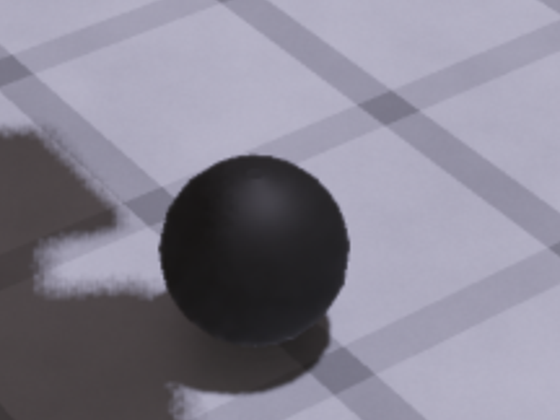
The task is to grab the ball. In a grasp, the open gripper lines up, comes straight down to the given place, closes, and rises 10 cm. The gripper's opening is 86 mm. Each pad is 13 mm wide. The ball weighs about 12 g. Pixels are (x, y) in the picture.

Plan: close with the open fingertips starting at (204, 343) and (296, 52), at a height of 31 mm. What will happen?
It slips out of the fingers as they lift.
